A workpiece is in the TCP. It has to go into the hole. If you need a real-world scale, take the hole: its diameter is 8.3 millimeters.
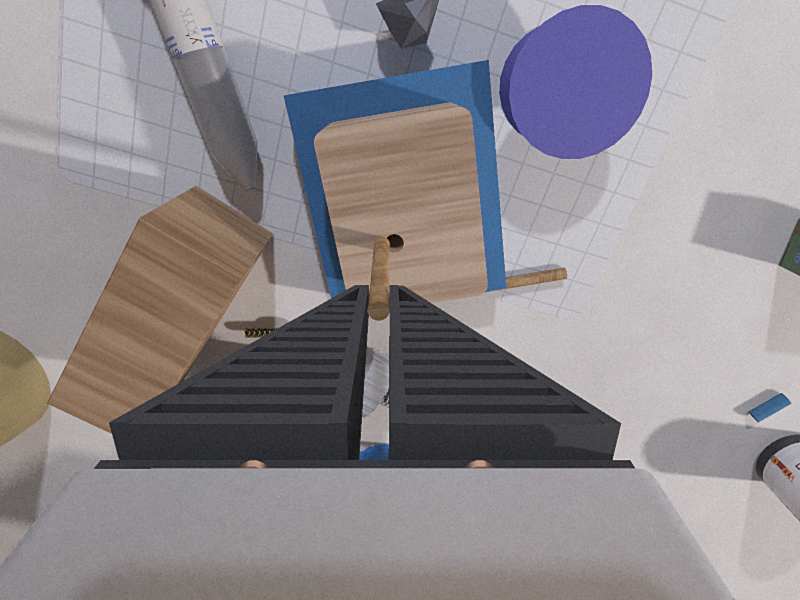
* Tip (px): [381, 244]
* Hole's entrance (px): [394, 243]
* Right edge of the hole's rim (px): [403, 243]
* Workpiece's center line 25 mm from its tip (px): [380, 264]
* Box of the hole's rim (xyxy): [384, 234, 403, 252]
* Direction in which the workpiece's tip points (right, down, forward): [-0.02, -0.41, 0.91]
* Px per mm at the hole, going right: 2.3
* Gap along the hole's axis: 0.1 mm
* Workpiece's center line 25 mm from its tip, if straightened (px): [380, 264]
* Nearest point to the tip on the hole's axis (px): [394, 243]
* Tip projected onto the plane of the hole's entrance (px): [381, 244]

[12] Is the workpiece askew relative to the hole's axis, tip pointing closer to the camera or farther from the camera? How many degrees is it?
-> 0.0 degrees
